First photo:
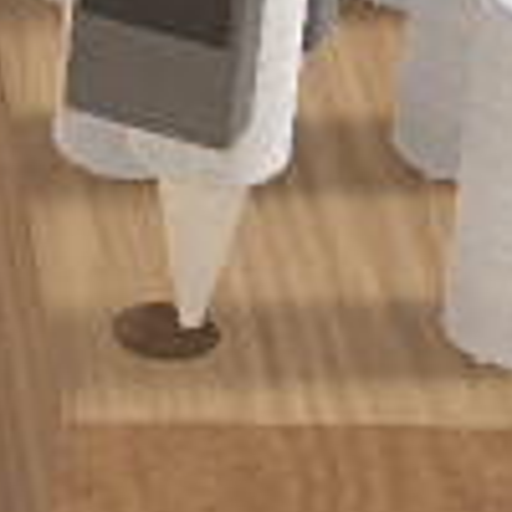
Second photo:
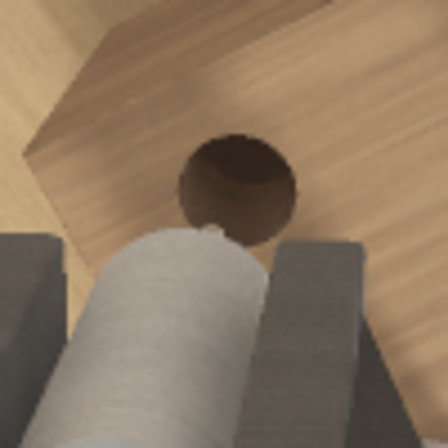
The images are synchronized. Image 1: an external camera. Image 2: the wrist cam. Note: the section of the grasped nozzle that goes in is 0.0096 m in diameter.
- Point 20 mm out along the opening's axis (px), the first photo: (183, 146)
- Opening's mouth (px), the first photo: (165, 331)
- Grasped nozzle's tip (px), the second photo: (212, 235)
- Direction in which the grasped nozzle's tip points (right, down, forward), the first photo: [-0.03, 0.85, 0.52]
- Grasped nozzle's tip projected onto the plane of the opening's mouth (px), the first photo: (187, 349)
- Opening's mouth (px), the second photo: (237, 191)
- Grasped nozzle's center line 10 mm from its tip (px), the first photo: (199, 229)
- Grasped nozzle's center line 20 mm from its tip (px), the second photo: (183, 326)
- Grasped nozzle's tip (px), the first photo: (189, 321)
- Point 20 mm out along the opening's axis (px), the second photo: (210, 275)
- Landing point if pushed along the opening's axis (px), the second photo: (216, 223)
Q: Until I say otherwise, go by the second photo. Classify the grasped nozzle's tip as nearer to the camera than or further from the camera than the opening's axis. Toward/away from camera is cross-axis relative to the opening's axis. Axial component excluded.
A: Further
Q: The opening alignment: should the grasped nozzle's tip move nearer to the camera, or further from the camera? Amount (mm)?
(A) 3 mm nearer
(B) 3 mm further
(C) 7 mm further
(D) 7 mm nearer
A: A
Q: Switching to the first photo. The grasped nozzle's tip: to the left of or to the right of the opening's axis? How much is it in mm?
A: Right, 2 mm
